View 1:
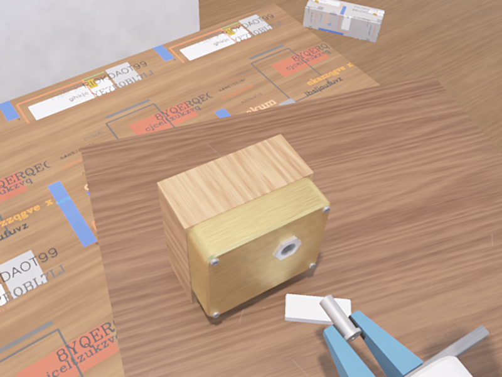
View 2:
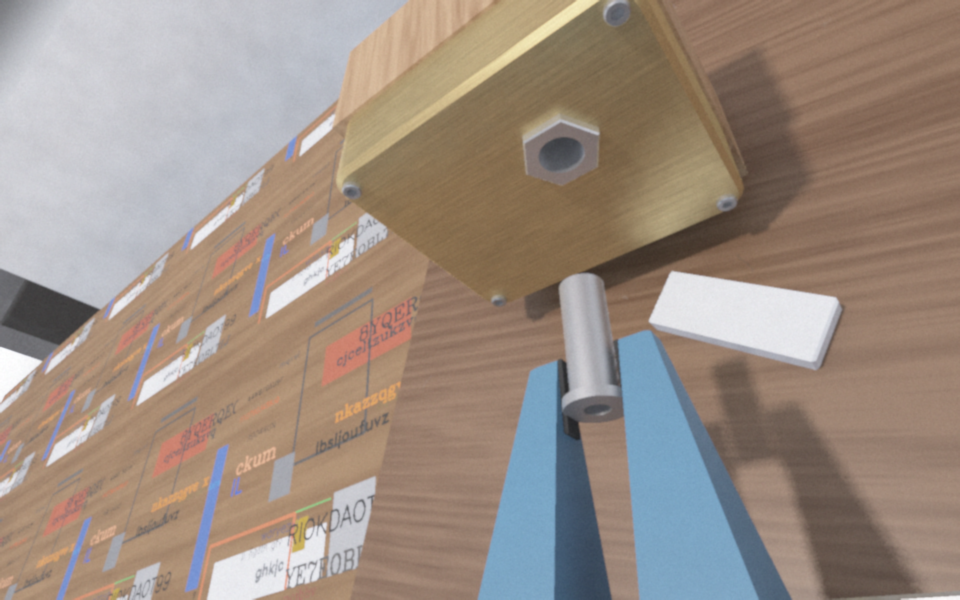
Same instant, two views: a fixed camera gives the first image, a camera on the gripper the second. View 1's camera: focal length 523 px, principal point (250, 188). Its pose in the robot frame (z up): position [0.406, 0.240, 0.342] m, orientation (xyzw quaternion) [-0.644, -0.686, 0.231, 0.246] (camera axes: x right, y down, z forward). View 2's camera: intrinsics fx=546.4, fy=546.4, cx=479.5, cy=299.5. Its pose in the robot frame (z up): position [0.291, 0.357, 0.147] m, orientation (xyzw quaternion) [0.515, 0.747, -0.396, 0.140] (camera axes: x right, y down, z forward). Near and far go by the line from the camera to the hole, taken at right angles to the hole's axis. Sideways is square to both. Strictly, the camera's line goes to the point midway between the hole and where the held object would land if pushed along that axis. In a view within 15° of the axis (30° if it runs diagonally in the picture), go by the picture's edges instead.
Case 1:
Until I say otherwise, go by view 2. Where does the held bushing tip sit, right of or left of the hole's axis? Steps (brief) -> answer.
Tip at (581, 286), hole at (561, 155)
Gap along the axis ≈ 39.8 mm
Pushed straight in, it lands at (564, 155)
Its miss has a component of 3.0 px right
Scale that way ≈ 4.14 px/mm
Offset = 3.0 / 4.14 = 0.7 mm
Answer: Right
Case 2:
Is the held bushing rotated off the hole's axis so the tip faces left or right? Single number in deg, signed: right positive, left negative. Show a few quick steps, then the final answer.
Tip at (581, 286)
20 mm back along its center line: (592, 374)
If it were straight, that would be at (592, 375)
The difference has a component of 0.2 px right
At about 5.54 px/mm, that's 0.2 / 5.54 = 0.0 mm
Its rear end leans asin(0.0 / 20) = 0° that way
Answer: 0
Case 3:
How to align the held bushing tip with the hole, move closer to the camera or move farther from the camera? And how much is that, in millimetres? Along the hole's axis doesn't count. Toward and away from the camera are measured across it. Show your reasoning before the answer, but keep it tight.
View 2: tip at (581, 286), hole at (561, 155)
View 1: tip at (325, 299), hole at (288, 249)
Let g be the gap along the axis, d the offset away from view 2's camera, and s the offset to the right in view 2
s ≈ 0.7 mm
In view 2 it looks 26.4 mm out along the axis: 0.66 g + 0.75 d = 26.4
In view 1 it looks 36.5 mm out along the axis: 0.91 g + 0.27 d + 0.31 s = 36.5
Solving: g = 39.8 mm, d = 0.2 mm
Answer: 0.2 mm closer
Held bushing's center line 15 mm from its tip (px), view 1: (340, 320)
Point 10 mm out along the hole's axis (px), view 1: (296, 261)
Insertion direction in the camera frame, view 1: [-0.50, -0.68, 0.53]
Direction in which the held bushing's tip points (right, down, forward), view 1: [-0.51, -0.68, 0.53]
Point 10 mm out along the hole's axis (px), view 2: (565, 184)
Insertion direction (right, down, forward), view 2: [0.00, -0.82, 0.57]
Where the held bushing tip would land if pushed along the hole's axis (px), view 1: (288, 249)
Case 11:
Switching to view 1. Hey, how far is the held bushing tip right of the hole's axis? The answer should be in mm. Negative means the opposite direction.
0.3
